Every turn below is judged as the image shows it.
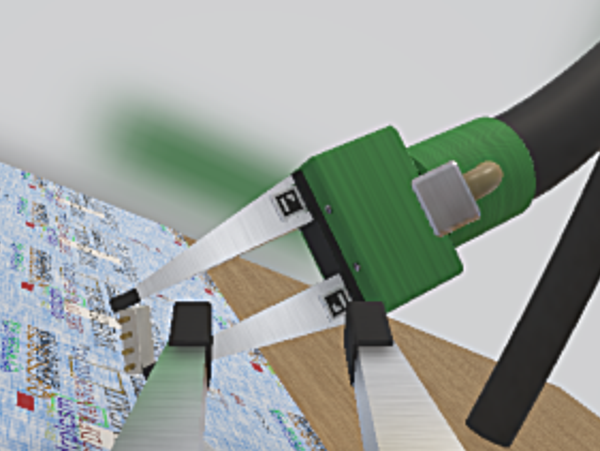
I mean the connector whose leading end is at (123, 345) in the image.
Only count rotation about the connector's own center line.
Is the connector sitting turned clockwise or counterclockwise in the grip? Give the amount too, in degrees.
20° clockwise
